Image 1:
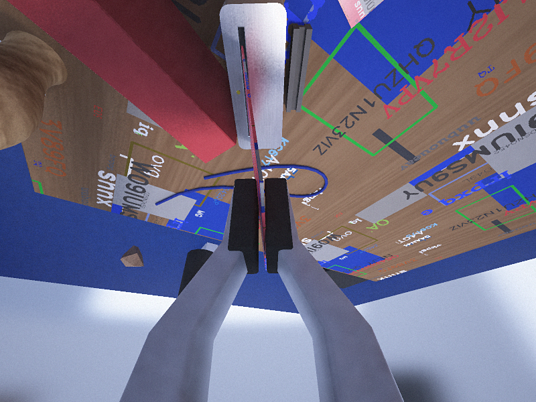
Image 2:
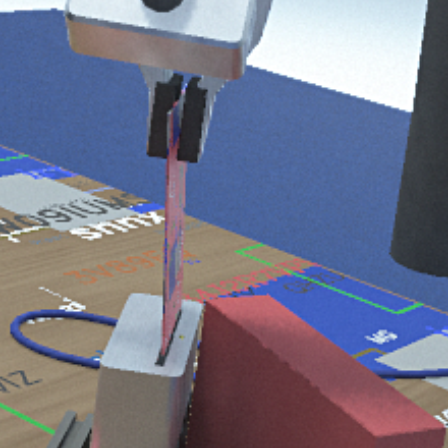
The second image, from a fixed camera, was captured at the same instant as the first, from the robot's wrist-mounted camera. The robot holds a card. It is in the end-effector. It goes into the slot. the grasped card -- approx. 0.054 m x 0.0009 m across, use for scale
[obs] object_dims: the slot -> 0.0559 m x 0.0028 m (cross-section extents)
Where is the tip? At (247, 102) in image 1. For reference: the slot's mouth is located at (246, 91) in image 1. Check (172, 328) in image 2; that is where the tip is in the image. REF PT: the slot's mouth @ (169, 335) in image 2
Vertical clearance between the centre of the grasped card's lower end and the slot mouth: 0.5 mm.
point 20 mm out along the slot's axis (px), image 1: (245, 111)
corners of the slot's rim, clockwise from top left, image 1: (237, 27), (243, 27), (253, 136), (248, 136)
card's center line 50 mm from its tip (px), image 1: (255, 163)
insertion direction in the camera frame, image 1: [-0.02, -0.78, 0.62]
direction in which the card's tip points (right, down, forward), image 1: [-0.12, -0.78, 0.61]
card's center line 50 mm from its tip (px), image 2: (175, 196)
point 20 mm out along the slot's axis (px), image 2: (176, 283)
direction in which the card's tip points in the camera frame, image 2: [-0.04, 0.98, 0.19]
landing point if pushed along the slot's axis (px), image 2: (172, 330)
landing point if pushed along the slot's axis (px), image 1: (247, 102)

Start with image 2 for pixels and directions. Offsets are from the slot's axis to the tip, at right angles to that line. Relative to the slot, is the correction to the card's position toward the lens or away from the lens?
Toward the lens

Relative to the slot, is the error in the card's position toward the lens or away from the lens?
Away from the lens

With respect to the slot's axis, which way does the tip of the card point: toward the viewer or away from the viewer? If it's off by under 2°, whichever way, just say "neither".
neither

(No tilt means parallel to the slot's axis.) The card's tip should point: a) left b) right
a

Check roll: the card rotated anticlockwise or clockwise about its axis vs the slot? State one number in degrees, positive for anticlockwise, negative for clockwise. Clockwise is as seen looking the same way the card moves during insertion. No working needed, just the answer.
0

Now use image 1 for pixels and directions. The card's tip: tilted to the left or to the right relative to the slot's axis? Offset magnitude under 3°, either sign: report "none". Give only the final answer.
left

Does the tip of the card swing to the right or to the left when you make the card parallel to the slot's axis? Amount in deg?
right, 6°
